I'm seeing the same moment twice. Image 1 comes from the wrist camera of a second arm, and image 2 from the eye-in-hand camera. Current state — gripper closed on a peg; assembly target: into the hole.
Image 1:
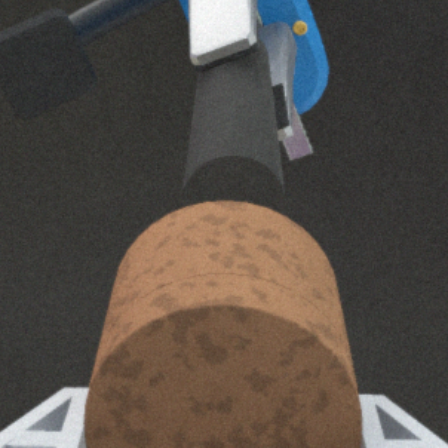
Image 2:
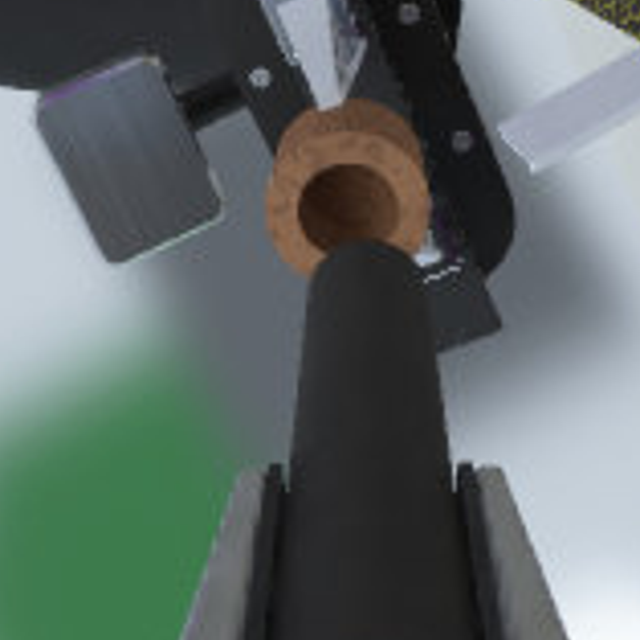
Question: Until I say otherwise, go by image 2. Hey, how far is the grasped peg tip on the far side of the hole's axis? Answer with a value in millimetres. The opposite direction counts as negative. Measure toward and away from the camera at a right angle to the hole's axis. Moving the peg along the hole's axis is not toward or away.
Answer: -0.3
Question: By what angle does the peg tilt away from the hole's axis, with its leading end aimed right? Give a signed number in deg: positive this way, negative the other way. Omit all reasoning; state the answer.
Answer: 0
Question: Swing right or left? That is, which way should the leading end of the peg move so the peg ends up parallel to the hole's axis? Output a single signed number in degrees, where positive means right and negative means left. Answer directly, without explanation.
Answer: 0
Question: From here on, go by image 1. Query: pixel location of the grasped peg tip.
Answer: (233, 203)
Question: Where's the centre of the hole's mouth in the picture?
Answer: (225, 304)
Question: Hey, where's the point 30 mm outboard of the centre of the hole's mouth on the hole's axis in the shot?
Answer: (227, 202)
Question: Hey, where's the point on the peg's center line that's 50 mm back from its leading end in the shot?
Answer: (234, 103)
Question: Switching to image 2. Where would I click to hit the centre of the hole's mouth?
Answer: (348, 211)
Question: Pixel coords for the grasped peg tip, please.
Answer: (367, 295)
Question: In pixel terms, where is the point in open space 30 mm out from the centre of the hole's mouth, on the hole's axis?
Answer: (346, 280)
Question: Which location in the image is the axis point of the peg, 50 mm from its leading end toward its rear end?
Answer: (371, 496)
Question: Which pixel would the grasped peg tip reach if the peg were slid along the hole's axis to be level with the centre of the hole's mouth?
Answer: (366, 210)
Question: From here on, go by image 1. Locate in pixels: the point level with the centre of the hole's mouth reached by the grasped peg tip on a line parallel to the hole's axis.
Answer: (232, 325)
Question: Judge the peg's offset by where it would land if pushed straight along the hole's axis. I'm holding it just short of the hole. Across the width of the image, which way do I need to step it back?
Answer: To the left.
